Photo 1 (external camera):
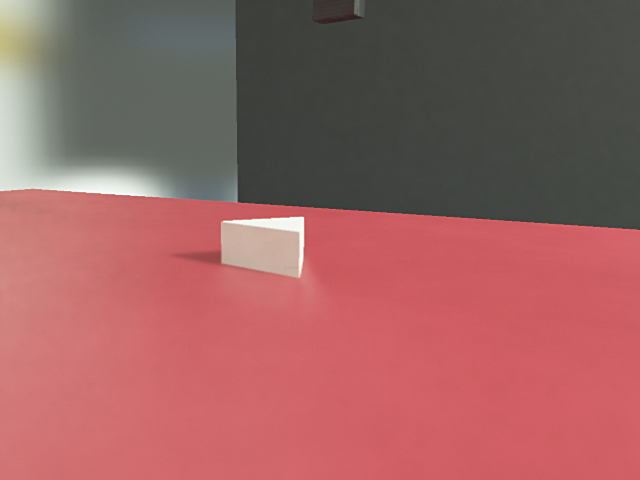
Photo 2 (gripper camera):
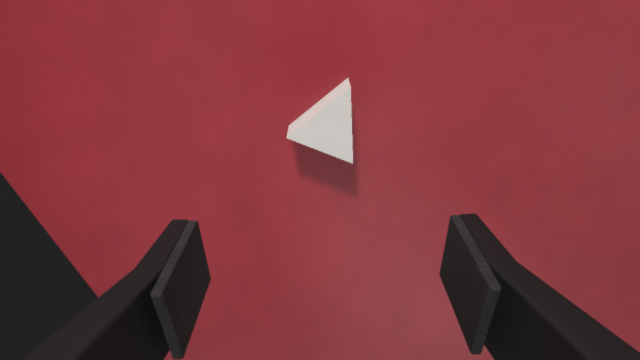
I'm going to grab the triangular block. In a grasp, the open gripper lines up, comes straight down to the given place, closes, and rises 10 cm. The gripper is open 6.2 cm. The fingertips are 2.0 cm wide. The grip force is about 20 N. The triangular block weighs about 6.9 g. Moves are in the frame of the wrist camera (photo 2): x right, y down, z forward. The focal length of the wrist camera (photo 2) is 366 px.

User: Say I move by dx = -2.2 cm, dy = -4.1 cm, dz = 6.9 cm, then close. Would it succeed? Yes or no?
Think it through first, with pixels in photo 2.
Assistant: Open fingertips: [204, 130] and [342, 127]
Their height above the table: 0.9 cm
Way in: a finger hits the triangular block at [347, 151].
Answer: No
